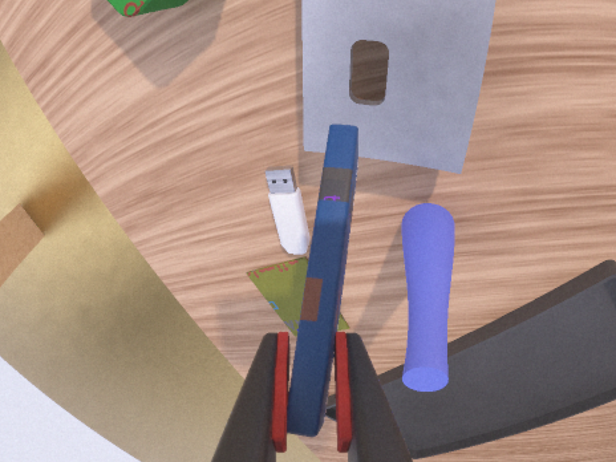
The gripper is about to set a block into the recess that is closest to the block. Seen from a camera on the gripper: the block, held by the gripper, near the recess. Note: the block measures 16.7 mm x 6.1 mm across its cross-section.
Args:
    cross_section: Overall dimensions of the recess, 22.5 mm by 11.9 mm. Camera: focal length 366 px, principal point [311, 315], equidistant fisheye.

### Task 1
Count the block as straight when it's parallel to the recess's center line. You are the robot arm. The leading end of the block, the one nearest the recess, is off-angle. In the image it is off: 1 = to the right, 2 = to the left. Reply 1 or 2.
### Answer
2

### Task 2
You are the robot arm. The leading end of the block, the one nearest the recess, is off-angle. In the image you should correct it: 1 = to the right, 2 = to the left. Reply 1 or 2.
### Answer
1

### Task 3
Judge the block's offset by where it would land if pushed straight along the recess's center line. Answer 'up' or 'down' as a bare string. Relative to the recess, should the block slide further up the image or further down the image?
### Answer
up

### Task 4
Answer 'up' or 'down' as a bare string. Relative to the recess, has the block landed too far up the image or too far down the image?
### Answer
down

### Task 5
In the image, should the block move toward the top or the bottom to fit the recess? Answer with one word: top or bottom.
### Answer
top

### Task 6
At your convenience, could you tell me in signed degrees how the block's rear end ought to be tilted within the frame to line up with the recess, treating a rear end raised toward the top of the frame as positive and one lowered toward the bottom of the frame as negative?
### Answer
+33°

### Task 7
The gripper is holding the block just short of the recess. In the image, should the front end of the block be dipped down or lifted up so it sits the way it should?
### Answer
down

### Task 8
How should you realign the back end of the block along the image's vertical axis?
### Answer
Tilt it up
